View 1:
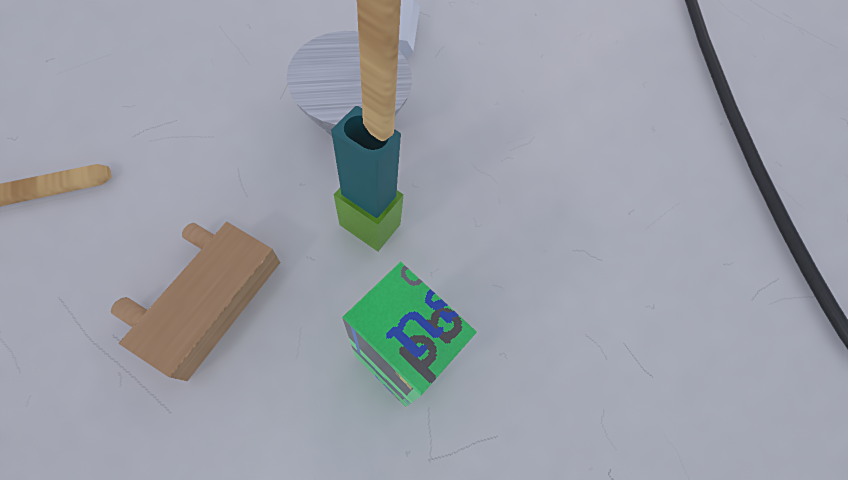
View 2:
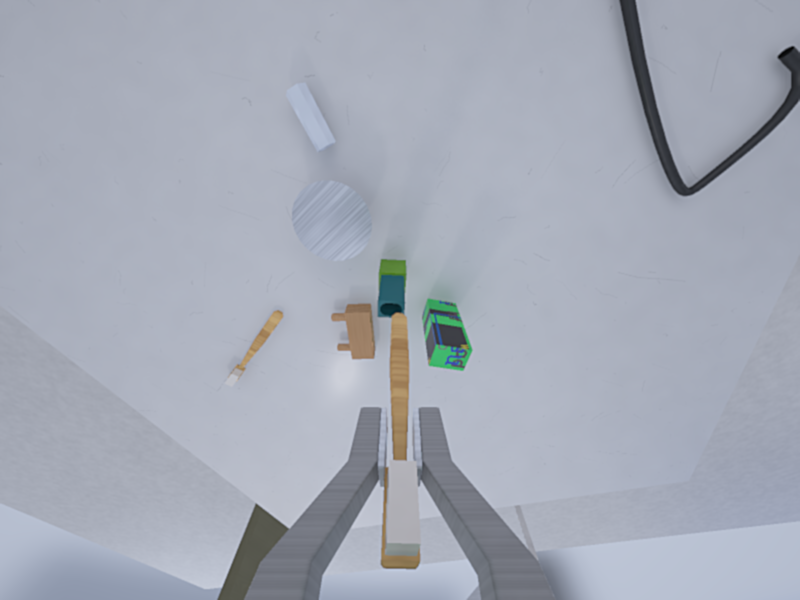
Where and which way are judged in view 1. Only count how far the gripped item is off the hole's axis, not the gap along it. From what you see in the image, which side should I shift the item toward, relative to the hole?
The left
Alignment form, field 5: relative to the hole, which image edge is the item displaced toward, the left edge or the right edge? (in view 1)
Right edge
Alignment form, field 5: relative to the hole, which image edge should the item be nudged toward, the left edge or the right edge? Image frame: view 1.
Left edge
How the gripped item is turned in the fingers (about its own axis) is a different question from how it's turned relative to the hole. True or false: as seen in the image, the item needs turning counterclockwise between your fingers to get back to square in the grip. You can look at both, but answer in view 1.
True
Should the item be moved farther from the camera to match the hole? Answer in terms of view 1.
Yes
